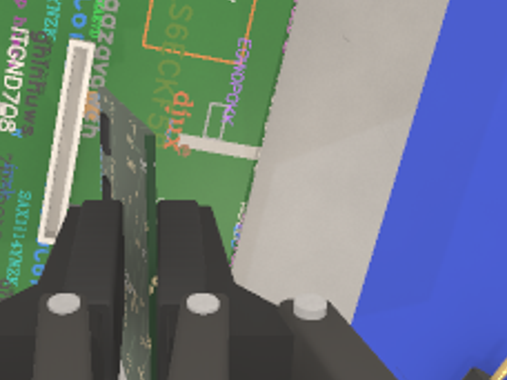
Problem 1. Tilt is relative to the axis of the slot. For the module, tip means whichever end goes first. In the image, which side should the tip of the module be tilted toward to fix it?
Right
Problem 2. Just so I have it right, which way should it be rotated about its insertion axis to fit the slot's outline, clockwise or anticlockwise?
Clockwise
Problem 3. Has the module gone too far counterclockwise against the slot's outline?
Yes
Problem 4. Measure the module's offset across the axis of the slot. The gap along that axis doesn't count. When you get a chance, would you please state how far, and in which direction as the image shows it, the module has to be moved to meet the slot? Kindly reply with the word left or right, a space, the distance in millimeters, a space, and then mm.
left 12.2 mm
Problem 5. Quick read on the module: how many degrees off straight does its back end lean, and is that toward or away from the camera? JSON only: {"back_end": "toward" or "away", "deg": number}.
{"back_end": "toward", "deg": 5}
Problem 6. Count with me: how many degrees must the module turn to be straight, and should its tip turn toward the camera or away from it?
5 degrees, toward the camera.
